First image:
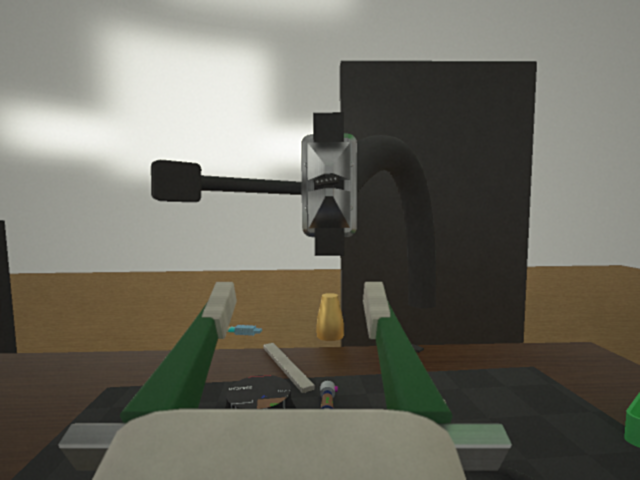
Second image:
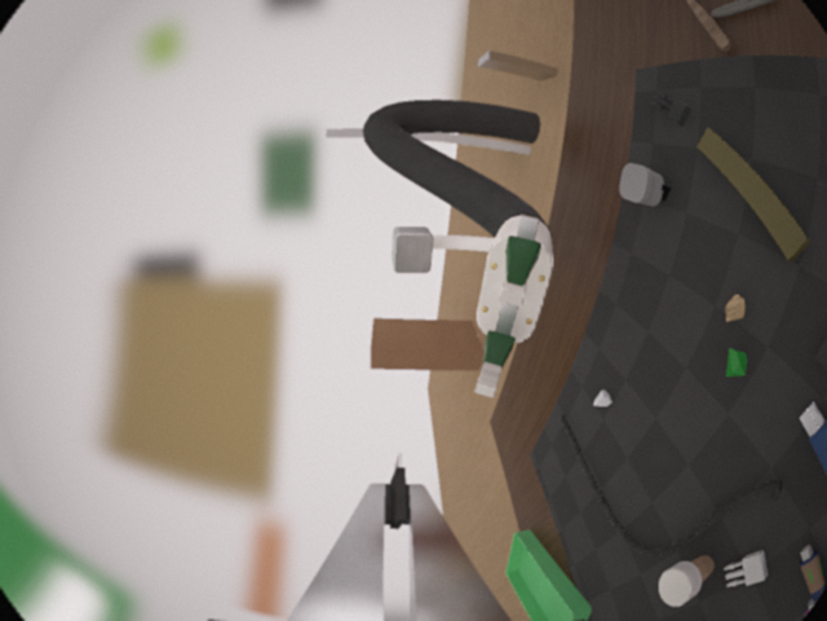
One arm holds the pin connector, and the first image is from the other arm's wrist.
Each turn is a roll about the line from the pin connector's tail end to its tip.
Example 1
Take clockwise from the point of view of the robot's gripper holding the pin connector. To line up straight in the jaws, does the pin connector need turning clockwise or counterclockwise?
counterclockwise
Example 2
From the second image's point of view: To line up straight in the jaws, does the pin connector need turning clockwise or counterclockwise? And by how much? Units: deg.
counterclockwise, 8°
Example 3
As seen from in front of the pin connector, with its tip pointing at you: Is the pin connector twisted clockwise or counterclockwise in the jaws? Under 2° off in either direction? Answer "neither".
counterclockwise
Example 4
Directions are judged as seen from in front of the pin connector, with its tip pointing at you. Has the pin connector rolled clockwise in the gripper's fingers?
no
